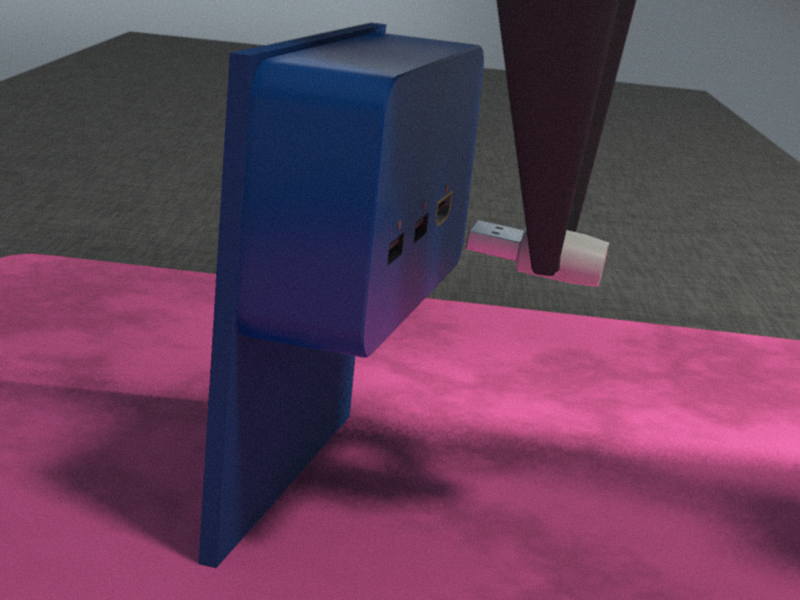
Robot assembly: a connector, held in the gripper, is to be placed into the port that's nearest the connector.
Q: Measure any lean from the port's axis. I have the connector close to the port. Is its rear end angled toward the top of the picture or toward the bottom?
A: Bottom
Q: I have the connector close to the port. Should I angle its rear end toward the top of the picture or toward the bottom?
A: Top
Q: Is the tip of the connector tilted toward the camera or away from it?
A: toward
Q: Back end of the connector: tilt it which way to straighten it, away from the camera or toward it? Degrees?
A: Toward the camera, 3°
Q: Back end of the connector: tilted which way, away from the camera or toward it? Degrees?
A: Away from the camera, 3°
